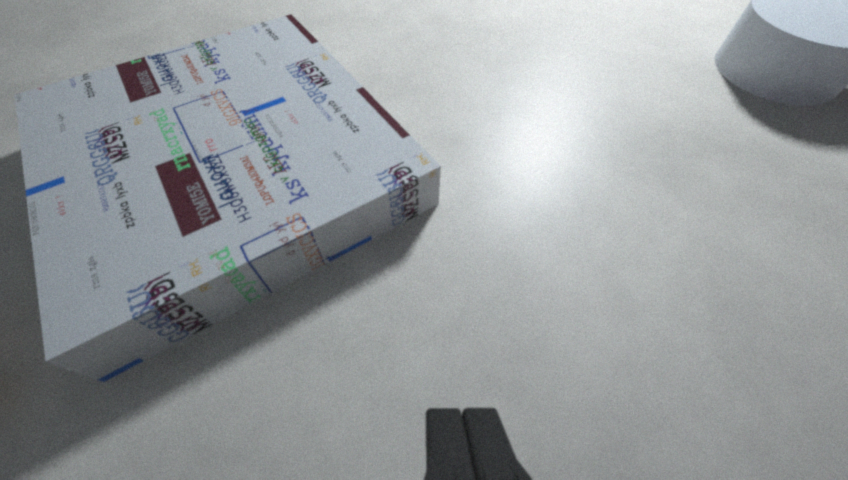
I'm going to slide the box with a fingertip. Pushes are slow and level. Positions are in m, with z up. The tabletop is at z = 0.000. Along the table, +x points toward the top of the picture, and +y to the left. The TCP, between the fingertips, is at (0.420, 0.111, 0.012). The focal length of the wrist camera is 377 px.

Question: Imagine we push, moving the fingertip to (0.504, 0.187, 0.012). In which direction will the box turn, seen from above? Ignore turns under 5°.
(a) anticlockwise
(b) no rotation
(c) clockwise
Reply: b

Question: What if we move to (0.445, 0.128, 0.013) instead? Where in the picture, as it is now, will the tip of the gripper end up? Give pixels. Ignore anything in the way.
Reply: (396, 345)
